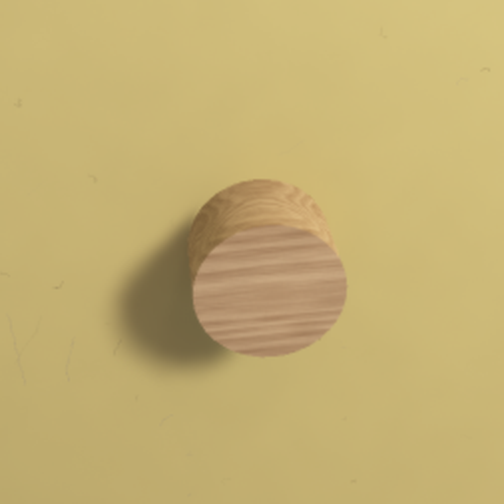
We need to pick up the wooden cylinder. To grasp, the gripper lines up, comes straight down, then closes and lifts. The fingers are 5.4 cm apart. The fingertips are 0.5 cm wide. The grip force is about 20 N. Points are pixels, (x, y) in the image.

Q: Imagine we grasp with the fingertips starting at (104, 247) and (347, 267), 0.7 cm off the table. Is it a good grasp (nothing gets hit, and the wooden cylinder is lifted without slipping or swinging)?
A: Yes
